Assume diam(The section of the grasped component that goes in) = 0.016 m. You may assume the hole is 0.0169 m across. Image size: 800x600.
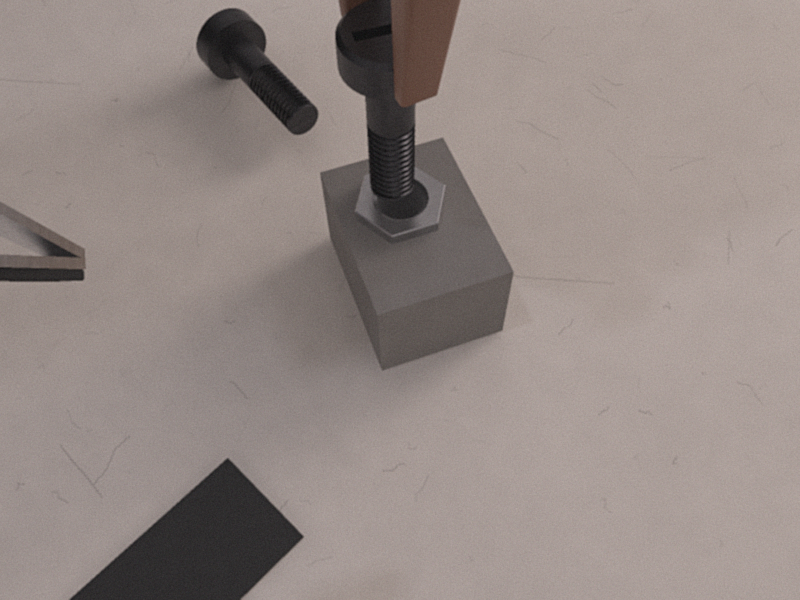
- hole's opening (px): [400, 197]
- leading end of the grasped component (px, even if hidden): [392, 185]
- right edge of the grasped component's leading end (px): [412, 184]
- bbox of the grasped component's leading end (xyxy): [371, 169, 412, 201]
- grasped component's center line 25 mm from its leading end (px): [391, 135]
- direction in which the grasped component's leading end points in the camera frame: [0.00, 0.52, 0.85]
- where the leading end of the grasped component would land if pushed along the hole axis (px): [392, 188]
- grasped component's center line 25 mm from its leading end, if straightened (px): [390, 134]
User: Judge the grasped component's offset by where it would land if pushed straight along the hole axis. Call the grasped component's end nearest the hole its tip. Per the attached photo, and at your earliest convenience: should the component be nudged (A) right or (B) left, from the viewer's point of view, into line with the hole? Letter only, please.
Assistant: A
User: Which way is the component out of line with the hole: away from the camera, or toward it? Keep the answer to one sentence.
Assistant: It is out of line away from the camera.
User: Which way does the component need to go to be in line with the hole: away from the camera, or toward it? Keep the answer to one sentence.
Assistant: It needs to go toward the camera.
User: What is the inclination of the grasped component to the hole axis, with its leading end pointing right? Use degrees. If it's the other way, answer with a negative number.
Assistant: -1
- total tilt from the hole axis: 1°
